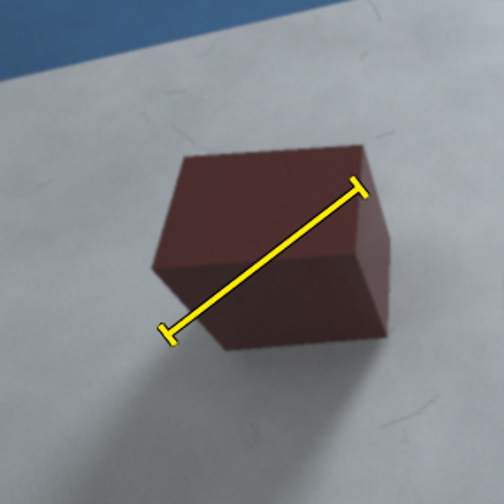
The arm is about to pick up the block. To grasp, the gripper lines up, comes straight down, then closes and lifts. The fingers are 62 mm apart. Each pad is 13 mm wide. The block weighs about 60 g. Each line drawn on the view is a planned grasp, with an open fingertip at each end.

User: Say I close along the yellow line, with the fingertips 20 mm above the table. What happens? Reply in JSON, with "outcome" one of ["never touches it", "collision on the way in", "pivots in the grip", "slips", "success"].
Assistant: {"outcome": "success"}
